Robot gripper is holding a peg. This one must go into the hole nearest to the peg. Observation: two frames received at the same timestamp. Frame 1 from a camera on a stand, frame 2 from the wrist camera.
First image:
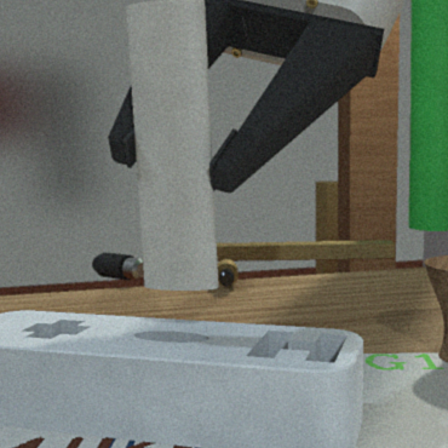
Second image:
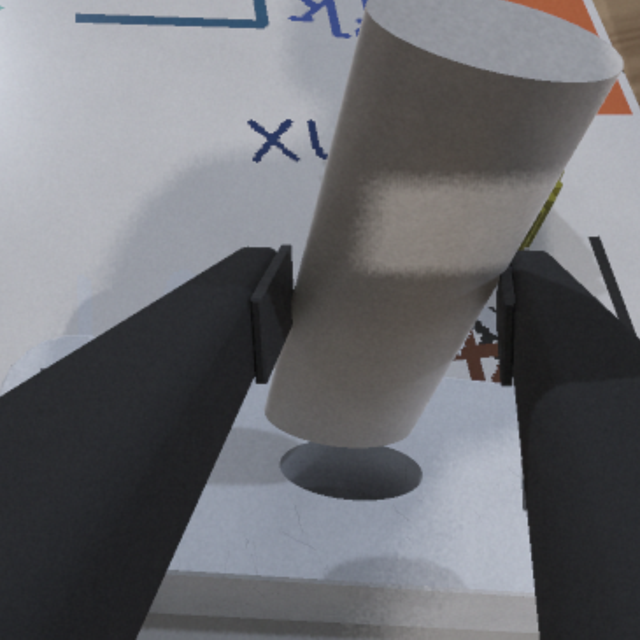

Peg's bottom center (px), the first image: (181, 286)
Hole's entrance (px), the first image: (171, 336)
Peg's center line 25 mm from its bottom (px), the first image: (177, 215)
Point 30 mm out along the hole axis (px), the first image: (167, 254)
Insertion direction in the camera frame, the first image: [0.02, 0.99, 0.16]
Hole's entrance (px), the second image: (352, 469)
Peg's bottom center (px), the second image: (340, 417)
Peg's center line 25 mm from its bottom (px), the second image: (366, 354)
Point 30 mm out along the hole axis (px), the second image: (380, 405)
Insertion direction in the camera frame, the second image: [-0.26, 0.57, 0.78]
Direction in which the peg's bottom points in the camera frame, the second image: [-0.28, 0.57, 0.77]
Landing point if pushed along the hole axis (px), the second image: (325, 457)
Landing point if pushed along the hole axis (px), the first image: (183, 339)

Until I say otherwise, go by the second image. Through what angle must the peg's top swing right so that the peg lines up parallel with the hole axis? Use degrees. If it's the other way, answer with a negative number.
-1

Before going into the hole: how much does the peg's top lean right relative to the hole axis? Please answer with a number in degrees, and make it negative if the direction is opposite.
+1

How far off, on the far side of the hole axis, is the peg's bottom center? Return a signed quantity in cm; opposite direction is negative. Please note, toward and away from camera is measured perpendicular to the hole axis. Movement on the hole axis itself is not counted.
0.0

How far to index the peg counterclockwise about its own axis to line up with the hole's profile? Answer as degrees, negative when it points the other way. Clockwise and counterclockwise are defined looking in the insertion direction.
0

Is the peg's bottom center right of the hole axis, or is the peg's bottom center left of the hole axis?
Left

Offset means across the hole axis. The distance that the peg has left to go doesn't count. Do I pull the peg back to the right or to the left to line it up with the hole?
right
